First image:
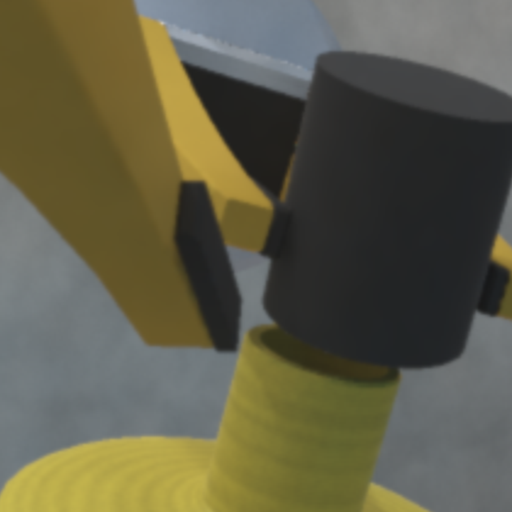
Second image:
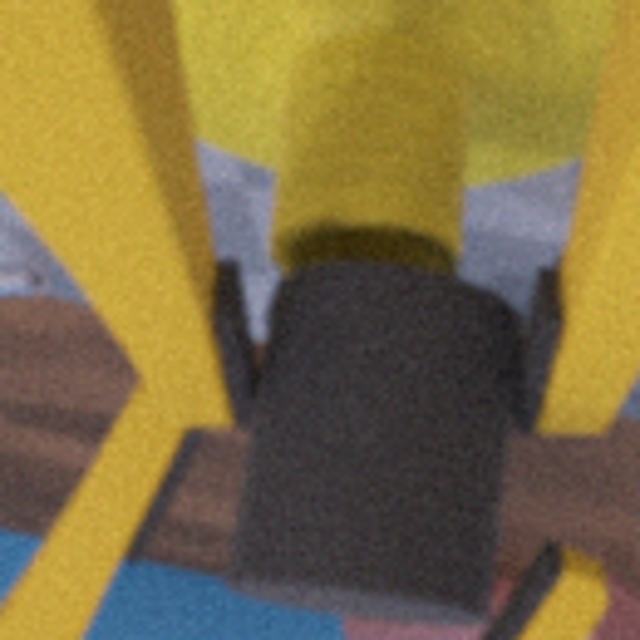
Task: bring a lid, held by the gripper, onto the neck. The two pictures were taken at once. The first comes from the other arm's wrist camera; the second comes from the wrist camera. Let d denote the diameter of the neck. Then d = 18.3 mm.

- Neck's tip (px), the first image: (324, 352)
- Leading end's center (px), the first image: (364, 323)
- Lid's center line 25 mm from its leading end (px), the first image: (418, 110)
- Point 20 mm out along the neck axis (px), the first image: (372, 182)
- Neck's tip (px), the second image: (363, 263)
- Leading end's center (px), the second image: (398, 307)
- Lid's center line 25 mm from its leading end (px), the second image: (361, 574)
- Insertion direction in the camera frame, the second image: [0.07, -0.94, 0.35]
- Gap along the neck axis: 4.3 mm
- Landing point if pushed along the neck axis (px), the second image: (401, 265)
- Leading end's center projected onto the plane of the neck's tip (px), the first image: (354, 357)
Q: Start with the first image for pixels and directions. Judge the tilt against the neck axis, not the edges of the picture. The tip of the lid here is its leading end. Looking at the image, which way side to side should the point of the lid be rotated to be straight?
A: Left
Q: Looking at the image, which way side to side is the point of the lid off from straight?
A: Right
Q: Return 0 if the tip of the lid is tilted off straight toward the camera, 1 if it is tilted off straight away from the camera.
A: 1
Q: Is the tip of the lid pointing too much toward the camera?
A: No
